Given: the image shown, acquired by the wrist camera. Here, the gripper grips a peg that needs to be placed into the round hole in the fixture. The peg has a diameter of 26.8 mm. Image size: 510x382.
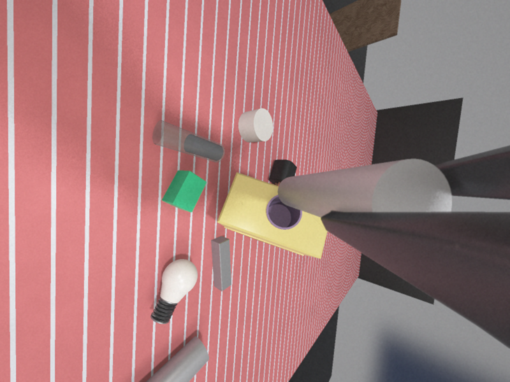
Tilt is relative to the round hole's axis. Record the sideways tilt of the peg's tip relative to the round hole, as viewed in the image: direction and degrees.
Left, 6°
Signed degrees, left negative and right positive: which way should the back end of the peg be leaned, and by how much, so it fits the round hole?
-6°
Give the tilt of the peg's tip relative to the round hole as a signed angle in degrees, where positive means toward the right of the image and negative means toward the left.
-6°
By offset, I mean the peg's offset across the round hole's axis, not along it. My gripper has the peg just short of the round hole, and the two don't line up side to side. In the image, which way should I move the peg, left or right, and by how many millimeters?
Left, 7 mm
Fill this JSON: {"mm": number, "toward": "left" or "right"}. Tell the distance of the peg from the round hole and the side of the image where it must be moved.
{"mm": 7, "toward": "left"}
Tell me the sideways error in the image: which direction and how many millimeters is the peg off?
Right, 7 mm
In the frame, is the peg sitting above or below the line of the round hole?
Above
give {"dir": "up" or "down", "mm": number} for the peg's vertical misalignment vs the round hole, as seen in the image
{"dir": "up", "mm": 17}
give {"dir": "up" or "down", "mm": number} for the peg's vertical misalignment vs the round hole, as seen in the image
{"dir": "up", "mm": 17}
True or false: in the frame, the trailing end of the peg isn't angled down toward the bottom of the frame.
False
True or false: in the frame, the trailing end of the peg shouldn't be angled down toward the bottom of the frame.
True
